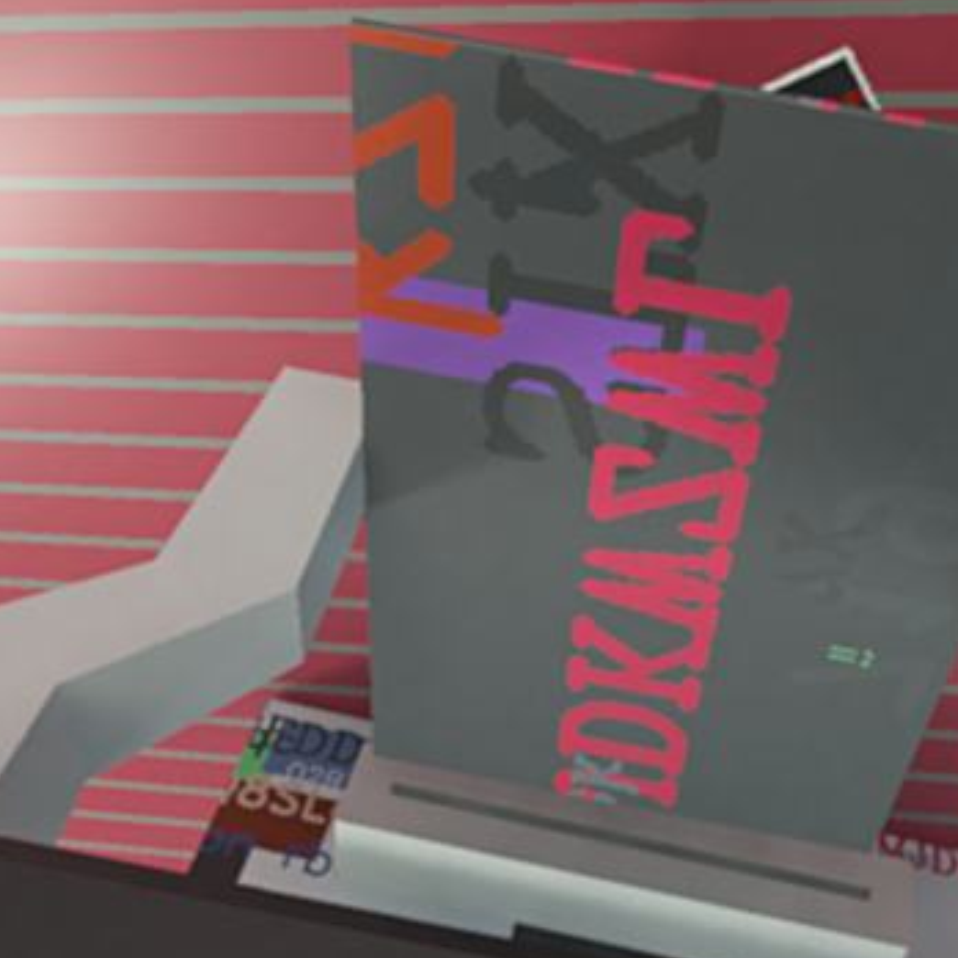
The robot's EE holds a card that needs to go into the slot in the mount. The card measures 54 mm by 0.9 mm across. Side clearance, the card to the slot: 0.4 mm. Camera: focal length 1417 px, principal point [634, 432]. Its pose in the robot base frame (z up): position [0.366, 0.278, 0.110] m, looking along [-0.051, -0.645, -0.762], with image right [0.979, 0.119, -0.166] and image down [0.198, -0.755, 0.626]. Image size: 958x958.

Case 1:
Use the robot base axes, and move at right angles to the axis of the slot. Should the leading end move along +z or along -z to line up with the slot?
-z
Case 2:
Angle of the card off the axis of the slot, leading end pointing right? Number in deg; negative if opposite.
1
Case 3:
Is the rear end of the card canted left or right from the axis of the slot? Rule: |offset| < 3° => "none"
none
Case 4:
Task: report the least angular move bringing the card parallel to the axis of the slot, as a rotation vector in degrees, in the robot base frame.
[-3, 0, -1]
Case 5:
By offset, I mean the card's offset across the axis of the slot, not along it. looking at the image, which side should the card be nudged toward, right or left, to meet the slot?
right
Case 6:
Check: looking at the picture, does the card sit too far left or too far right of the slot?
Too far left
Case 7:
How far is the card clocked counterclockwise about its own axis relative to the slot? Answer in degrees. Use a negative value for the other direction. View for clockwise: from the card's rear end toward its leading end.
1
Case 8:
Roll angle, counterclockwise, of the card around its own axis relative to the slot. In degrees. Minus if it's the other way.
1
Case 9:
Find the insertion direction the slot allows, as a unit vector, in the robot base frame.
[-0.01, -1.00, 0.00]
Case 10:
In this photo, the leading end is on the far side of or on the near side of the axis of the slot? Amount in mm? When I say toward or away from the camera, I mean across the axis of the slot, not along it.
Near side, 1.2 mm
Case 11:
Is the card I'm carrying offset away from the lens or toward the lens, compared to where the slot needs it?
It's offset toward the lens.
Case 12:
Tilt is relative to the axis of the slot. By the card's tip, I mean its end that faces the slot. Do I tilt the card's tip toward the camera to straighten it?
Yes.
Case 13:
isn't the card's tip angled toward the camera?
no
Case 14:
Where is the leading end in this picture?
[621, 802]
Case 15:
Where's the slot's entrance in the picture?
[628, 841]
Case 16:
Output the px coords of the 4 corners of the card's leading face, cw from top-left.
[388, 752], [858, 845], [857, 852], [386, 759]
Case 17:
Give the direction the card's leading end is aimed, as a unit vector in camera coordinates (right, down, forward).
[-0.11, 0.72, 0.69]
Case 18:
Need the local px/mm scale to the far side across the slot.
7.7
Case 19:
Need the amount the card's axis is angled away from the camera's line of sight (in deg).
32°
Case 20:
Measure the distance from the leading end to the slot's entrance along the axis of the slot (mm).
8.5 mm
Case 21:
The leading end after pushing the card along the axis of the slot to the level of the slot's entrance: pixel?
[611, 847]
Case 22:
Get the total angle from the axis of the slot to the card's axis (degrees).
3°
